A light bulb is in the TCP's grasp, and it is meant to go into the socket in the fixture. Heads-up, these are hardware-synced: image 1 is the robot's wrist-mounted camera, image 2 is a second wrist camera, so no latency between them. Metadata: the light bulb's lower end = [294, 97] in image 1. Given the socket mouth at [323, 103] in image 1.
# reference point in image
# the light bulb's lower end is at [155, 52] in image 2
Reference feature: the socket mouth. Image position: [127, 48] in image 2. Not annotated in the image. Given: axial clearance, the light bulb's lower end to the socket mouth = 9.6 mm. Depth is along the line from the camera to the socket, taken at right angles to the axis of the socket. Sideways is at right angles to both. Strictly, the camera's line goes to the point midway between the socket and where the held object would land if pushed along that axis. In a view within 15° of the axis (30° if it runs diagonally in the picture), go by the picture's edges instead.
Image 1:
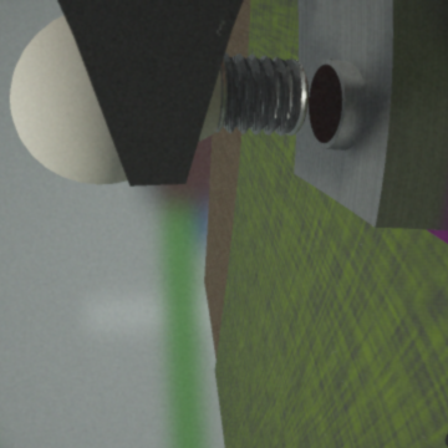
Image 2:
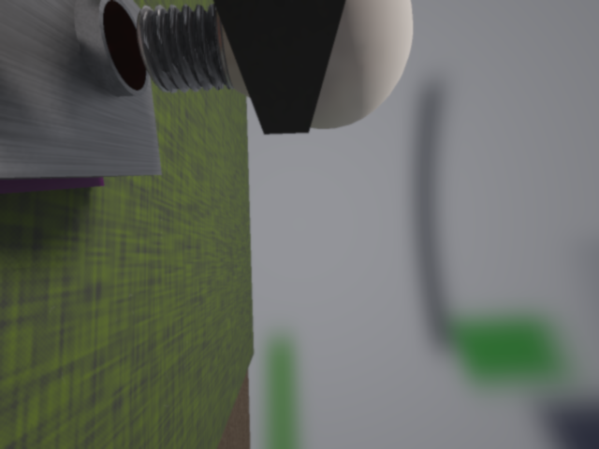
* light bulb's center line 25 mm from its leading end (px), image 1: [216, 92]
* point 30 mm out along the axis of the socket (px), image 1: [232, 97]
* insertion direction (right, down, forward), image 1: [1.00, -0.05, 0.03]
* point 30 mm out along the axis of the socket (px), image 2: [215, 46]
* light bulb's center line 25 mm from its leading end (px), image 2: [228, 49]
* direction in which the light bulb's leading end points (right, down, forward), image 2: [-1.00, 0.06, -0.01]
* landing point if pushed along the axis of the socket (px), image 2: [126, 53]
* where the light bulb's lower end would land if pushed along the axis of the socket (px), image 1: [321, 100]
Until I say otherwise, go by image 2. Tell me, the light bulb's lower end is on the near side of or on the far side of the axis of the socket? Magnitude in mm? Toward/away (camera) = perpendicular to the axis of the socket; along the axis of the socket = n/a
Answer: near side, 2 mm
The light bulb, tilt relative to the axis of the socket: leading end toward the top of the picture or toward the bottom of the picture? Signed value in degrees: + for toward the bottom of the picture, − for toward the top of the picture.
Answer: +1
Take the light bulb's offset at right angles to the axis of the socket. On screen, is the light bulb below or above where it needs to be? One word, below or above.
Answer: below
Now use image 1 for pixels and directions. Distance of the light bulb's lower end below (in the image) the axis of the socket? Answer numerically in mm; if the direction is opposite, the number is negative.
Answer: -1
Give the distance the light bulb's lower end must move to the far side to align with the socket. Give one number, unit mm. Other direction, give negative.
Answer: -2
